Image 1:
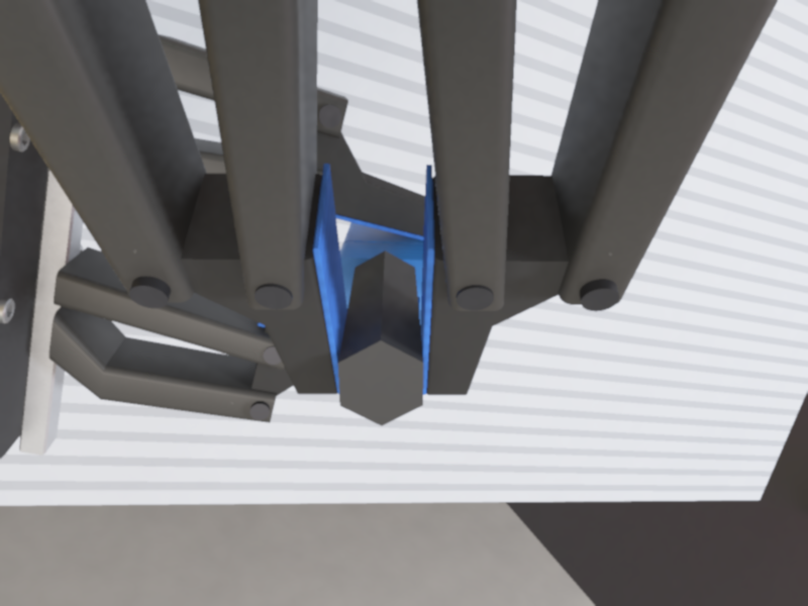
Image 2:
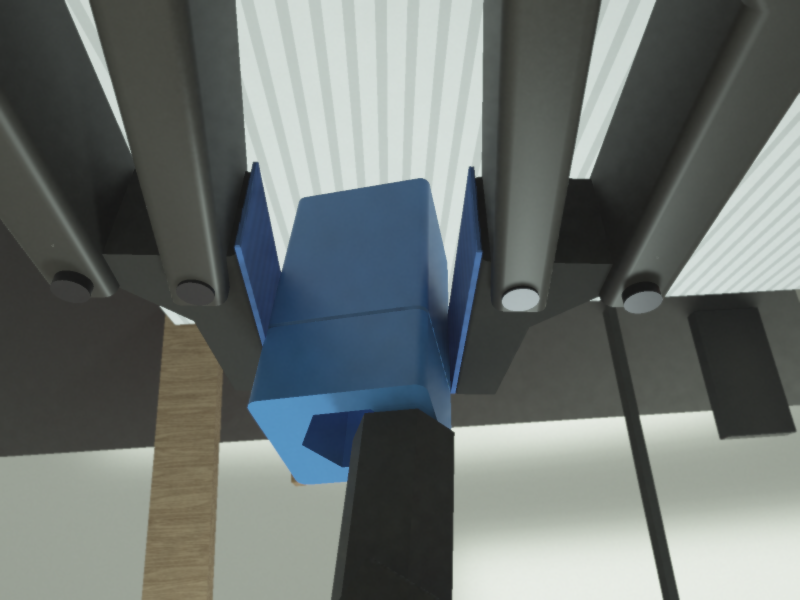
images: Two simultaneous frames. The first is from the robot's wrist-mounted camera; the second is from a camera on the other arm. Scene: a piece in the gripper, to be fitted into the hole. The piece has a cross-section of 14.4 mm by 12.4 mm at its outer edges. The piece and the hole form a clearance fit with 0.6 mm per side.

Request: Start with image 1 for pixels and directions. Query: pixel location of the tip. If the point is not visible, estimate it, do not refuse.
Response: (385, 283)
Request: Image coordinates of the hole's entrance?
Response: (387, 313)
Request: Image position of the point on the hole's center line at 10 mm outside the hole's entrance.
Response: (385, 331)
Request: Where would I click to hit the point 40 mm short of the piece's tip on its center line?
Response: (381, 376)
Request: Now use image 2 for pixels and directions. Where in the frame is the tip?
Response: (402, 436)
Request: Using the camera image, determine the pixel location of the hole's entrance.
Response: (355, 440)
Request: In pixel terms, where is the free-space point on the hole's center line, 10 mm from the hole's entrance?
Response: (348, 507)
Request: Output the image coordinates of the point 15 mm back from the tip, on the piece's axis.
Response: (394, 544)
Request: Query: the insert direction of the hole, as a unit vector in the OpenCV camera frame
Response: [0.04, -0.72, 0.70]
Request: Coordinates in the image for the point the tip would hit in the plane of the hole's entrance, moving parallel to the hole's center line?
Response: (402, 433)
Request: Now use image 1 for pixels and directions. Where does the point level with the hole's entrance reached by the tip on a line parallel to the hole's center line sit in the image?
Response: (385, 282)
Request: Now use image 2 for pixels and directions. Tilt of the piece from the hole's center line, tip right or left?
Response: right
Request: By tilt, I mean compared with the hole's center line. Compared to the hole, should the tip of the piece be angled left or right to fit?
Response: Left.
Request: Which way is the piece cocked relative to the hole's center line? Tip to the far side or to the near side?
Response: near side
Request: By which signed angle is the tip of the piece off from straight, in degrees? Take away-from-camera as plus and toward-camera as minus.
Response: -2°
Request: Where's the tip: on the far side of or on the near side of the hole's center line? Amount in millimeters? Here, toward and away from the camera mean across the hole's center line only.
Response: near side, 3 mm
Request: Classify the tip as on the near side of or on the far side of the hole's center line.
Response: near side
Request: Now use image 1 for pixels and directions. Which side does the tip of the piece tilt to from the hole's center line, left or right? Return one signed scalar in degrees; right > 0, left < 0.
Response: -1
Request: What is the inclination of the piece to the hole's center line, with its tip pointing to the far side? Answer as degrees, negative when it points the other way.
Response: -2
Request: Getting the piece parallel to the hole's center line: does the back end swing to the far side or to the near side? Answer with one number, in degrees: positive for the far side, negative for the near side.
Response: -2
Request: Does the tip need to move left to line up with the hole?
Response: no
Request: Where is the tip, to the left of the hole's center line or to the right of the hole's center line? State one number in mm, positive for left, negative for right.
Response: 1
